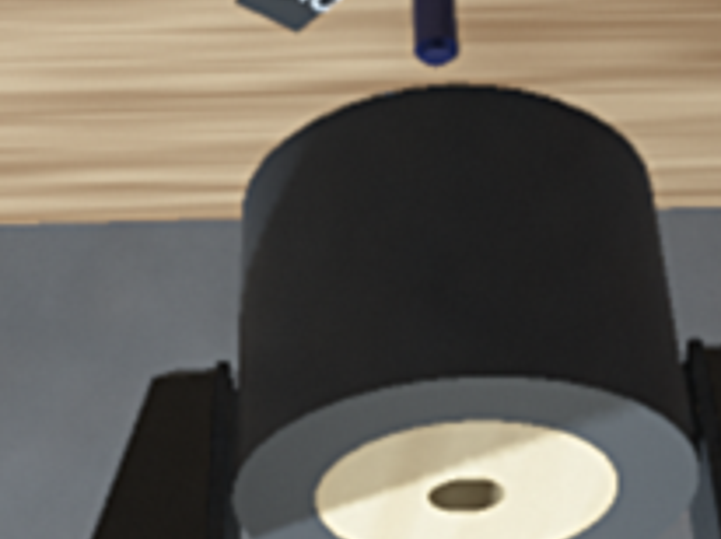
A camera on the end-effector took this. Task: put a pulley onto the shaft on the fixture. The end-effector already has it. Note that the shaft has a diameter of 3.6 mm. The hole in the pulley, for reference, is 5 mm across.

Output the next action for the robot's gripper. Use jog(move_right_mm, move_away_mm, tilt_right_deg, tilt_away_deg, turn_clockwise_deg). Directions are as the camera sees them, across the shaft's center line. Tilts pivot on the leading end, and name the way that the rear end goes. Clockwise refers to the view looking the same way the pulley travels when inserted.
jog(0.0, 0.1, 0, 0, 0)
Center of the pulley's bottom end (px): [447, 203]
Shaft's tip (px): [437, 57]
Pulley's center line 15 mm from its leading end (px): [459, 395]
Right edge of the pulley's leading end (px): [650, 189]
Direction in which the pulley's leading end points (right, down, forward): [-0.05, -0.70, 0.71]
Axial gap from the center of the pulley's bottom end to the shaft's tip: 13.4 mm
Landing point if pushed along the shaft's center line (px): [437, 56]
